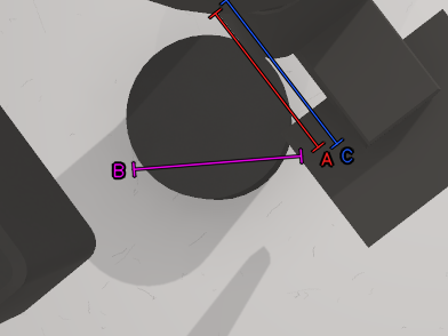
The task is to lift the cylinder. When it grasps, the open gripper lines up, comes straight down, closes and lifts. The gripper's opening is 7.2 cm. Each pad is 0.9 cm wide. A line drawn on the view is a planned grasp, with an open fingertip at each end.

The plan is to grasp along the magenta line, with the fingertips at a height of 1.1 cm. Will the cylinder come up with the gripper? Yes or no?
Yes
